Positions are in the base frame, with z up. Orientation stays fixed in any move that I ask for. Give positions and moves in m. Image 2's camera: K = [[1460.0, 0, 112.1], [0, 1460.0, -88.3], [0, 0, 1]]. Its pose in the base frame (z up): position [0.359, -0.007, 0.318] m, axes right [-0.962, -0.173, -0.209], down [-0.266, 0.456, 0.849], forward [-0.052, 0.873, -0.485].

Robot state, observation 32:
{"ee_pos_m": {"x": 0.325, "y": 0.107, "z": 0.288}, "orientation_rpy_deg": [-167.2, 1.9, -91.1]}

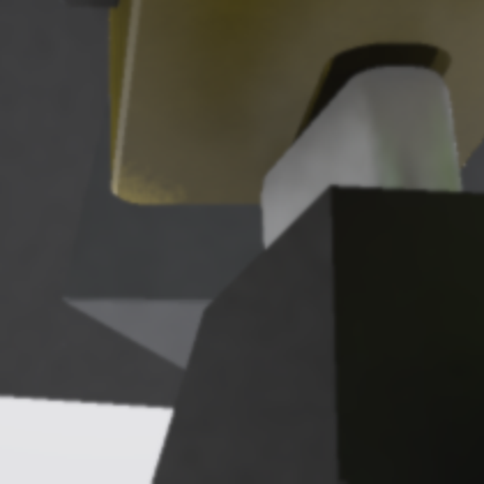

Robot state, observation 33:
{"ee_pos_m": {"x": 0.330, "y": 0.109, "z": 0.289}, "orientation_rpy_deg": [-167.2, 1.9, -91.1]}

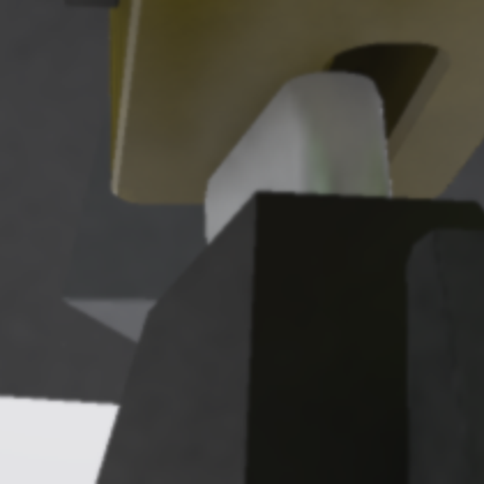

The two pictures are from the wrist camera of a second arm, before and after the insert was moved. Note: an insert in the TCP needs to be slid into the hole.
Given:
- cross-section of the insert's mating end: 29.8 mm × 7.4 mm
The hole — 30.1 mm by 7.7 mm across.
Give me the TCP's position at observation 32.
{"x": 0.325, "y": 0.107, "z": 0.288}
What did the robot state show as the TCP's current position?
{"x": 0.330, "y": 0.109, "z": 0.289}
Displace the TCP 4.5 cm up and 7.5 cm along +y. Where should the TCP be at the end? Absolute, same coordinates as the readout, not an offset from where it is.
{"x": 0.330, "y": 0.184, "z": 0.334}
